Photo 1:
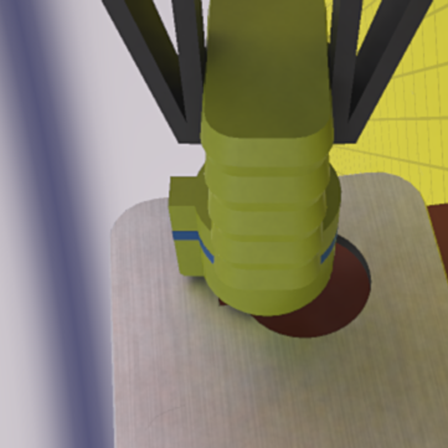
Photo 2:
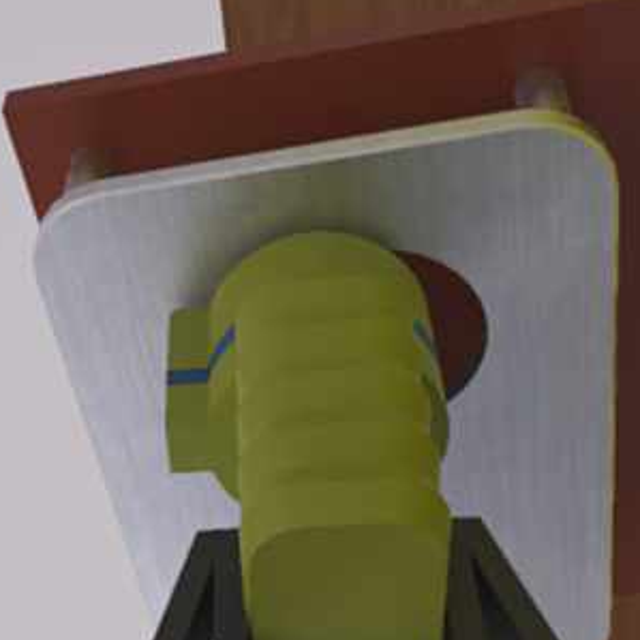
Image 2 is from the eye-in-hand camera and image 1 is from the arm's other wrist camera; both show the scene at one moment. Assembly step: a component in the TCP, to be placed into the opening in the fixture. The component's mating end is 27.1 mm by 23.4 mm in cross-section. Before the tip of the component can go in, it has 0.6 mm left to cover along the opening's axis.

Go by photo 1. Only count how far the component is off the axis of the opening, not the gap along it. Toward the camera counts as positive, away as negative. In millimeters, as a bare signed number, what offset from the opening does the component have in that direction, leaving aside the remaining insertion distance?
-4

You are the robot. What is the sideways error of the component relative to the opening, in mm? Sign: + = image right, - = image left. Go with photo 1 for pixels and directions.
-7 mm

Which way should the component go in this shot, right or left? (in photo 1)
It should go right.

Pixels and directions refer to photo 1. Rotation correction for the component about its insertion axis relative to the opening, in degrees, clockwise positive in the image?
-7

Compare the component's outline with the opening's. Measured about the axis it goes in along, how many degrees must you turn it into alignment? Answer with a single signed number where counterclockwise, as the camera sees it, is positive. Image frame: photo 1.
+7 degrees
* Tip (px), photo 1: (267, 262)
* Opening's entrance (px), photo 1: (304, 280)
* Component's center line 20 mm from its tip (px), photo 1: (267, 189)
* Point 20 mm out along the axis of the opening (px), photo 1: (304, 208)
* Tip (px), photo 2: (315, 322)
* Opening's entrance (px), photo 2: (377, 343)
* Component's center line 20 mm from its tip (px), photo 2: (327, 444)
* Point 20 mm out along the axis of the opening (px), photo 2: (387, 467)
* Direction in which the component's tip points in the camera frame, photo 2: [0.02, -0.71, 0.71]
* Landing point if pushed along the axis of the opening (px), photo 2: (315, 319)
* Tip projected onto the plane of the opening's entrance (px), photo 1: (267, 264)

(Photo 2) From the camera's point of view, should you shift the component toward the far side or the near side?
The far side

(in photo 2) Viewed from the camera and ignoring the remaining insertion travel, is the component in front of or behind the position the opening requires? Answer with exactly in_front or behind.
in_front
